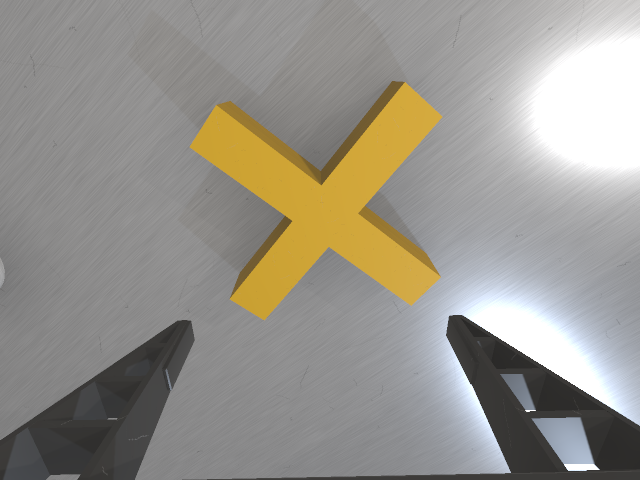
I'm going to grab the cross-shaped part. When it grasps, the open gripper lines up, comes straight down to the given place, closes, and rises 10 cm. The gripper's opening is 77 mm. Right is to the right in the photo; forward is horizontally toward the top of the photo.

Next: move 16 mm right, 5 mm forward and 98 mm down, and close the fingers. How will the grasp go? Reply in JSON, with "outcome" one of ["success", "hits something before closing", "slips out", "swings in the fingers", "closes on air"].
{"outcome": "success"}

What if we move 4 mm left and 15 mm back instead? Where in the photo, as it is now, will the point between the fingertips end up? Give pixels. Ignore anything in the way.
(308, 366)

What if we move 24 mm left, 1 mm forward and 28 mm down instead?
(254, 277)

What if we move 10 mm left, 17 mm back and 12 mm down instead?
(291, 345)

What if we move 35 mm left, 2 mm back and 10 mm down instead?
(214, 315)
